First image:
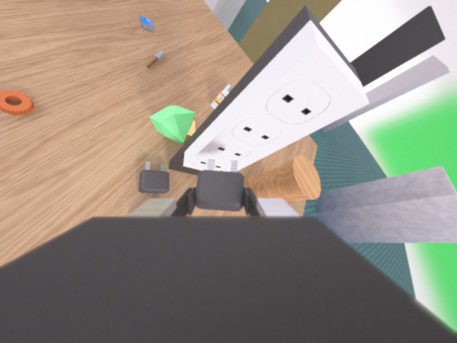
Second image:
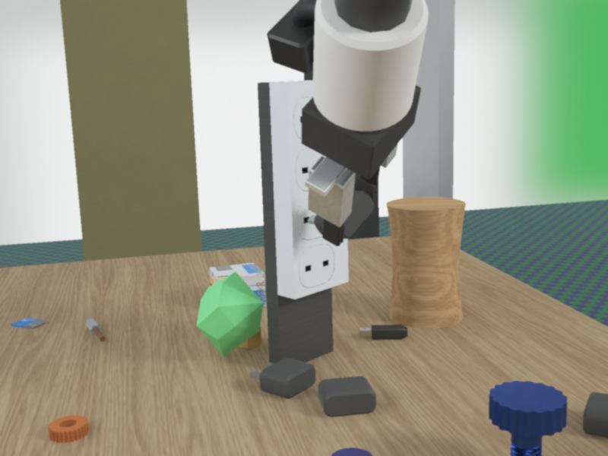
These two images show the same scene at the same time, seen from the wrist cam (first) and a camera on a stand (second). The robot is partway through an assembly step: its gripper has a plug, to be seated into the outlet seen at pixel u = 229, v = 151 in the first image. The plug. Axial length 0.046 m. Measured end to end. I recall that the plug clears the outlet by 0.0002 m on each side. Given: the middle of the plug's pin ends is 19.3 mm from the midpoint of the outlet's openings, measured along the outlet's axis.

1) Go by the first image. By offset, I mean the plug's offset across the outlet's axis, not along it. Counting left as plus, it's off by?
7.0 mm

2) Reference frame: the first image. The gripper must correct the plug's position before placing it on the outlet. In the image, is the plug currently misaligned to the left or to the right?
To the left

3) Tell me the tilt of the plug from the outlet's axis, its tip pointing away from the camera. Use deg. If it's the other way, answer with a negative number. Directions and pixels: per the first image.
6

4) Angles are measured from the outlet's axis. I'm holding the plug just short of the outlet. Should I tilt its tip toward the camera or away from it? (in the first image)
Toward the camera.

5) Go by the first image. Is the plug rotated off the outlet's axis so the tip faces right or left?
Right

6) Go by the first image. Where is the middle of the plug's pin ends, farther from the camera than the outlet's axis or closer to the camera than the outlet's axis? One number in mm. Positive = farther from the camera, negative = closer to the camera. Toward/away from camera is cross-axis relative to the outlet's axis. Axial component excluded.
-18.5

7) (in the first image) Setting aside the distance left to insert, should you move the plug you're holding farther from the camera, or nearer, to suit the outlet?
Farther

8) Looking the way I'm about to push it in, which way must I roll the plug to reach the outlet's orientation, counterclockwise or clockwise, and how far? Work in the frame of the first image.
Clockwise, 34°.

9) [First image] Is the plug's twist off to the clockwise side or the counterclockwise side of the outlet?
counterclockwise
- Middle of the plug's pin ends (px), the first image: (223, 160)
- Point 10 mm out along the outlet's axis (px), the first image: (229, 160)
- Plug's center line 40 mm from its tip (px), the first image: (219, 200)
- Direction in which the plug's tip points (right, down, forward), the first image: [0.07, -0.88, 0.47]
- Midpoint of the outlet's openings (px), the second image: (315, 218)
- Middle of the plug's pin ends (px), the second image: (318, 210)
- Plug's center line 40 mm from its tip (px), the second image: (351, 214)
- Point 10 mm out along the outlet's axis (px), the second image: (324, 219)
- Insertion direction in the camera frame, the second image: [-0.71, -0.12, 0.69]
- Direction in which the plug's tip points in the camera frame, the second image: [-0.63, -0.10, 0.77]
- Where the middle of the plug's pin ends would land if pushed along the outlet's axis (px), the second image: (301, 207)
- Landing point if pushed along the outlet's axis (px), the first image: (223, 142)

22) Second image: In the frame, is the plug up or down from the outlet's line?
It's up from the line in the frame.

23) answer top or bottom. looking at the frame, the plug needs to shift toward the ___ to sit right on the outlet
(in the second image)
bottom
